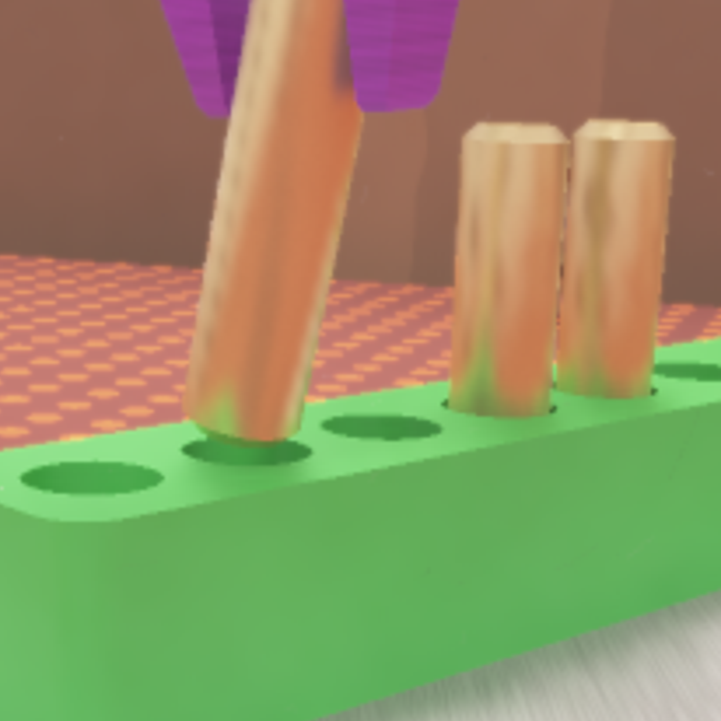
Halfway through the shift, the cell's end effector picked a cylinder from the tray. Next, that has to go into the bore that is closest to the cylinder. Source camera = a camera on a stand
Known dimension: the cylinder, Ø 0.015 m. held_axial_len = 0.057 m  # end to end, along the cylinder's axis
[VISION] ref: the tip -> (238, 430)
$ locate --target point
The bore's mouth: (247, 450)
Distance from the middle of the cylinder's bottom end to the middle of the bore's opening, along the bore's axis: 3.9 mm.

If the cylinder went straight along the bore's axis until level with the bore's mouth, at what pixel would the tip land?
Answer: (238, 461)

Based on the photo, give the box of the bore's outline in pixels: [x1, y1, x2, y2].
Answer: [180, 435, 313, 465]

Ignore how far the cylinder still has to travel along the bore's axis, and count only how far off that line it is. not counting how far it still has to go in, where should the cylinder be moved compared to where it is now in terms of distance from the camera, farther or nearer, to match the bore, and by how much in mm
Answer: farther, 6.3 mm

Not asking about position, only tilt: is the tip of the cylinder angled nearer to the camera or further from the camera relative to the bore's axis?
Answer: further

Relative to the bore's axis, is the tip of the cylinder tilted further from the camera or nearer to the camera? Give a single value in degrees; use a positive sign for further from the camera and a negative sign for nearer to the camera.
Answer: 9

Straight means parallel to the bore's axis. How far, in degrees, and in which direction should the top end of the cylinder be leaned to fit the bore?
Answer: 9° to the left

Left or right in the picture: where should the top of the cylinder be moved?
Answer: Left

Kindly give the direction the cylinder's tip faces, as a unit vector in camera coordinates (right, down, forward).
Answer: [-0.20, 0.86, 0.47]

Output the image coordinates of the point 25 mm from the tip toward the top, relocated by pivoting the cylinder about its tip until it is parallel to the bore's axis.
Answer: (240, 223)
